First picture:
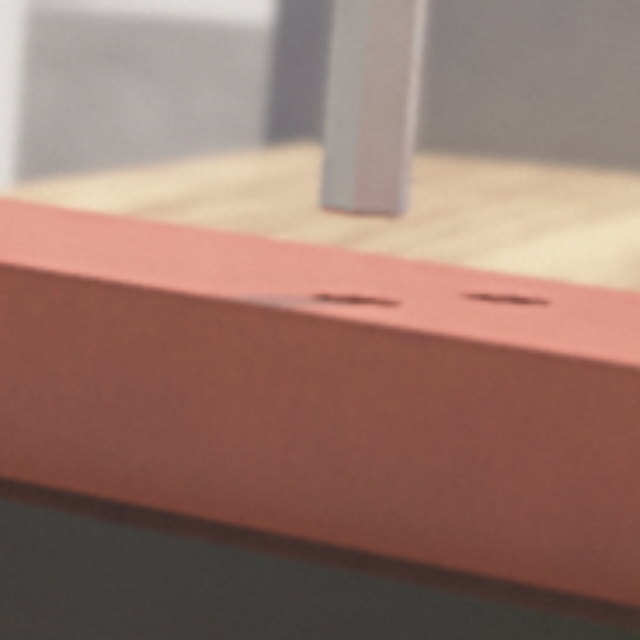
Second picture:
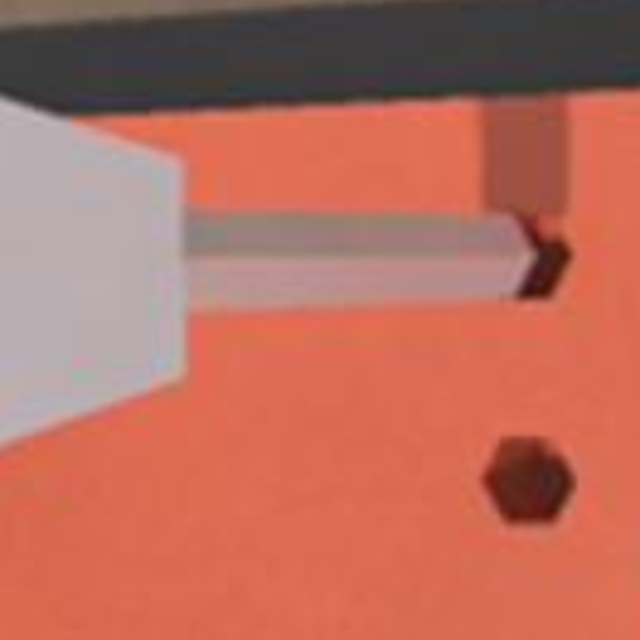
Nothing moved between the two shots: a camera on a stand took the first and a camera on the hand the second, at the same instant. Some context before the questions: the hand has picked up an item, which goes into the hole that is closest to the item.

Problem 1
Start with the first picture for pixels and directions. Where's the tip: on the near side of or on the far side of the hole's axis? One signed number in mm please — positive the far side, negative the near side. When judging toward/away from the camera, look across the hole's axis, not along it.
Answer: 0.0
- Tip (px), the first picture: x=362, y=215
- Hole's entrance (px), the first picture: x=355, y=300
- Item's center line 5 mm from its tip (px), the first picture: x=371, y=111
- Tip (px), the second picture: x=490, y=256
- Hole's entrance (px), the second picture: x=525, y=255
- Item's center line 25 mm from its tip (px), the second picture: x=244, y=258
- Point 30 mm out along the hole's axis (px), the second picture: x=234, y=258
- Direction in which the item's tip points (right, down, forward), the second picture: [0.61, 0.00, 0.79]
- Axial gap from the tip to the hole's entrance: 4.1 mm
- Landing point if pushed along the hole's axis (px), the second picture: x=525, y=255
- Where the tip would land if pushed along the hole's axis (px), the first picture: x=355, y=300
